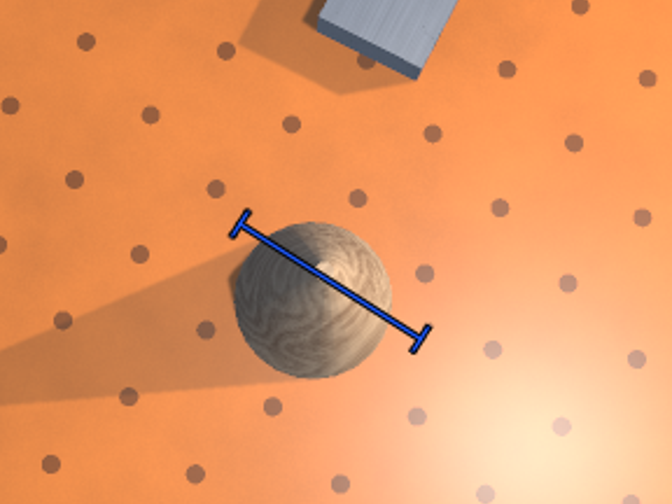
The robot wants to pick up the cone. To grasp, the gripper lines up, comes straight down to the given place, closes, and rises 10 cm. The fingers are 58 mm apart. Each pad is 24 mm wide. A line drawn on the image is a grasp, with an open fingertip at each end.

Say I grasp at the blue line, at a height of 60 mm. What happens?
It's held firmly, and lifts cleanly.
